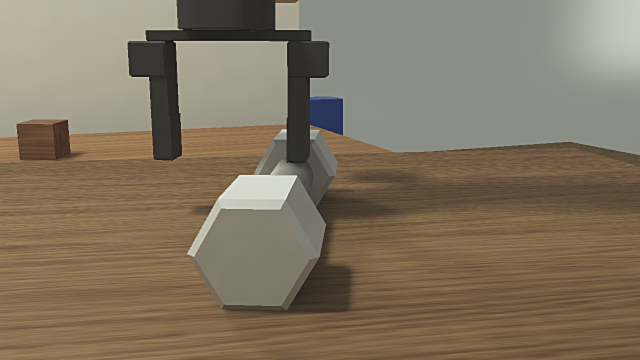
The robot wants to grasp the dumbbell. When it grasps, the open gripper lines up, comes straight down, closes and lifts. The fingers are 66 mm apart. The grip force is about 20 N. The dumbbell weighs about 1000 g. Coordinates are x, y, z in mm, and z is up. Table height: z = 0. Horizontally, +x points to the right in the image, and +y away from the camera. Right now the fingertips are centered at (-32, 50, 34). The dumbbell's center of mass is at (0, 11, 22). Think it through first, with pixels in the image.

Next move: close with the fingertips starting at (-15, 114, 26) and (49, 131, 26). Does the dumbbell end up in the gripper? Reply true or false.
Open fingertips: (269, 153) and (361, 149)
Their height above the table: 26 mm
Way in: a finger hits the dumbbell at (271, 148).
Answer: false
